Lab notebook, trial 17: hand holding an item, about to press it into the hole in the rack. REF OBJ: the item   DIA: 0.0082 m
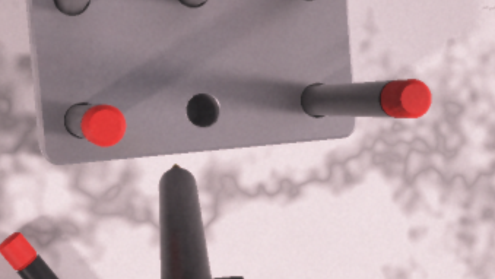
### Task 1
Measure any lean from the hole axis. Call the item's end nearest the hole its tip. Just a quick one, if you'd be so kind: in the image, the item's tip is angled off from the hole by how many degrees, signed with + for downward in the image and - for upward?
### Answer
-11.1°
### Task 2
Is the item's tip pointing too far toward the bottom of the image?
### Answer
No
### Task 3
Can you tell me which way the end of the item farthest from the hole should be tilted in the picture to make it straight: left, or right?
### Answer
Right
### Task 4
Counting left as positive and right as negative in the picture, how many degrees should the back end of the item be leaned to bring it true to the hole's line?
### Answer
-8.0°
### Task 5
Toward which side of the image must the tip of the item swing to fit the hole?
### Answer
Left
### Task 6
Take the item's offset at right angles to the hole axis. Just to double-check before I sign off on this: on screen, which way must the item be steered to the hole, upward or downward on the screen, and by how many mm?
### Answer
Upward, 12.7 mm
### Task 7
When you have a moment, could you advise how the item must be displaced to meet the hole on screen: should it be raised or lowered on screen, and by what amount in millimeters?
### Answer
Raised, 12.7 mm
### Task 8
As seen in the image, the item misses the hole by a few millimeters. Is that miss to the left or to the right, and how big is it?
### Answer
To the left, 12.2 mm
